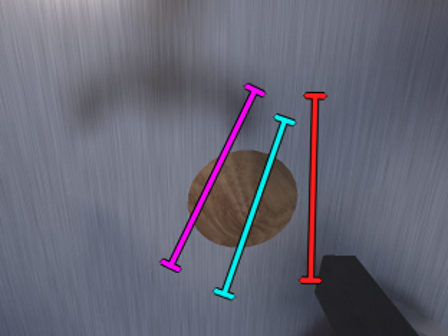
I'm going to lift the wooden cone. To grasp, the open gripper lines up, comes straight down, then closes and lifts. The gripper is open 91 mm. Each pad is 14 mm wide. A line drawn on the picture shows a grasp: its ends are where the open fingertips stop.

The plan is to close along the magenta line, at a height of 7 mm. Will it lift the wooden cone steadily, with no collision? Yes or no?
No
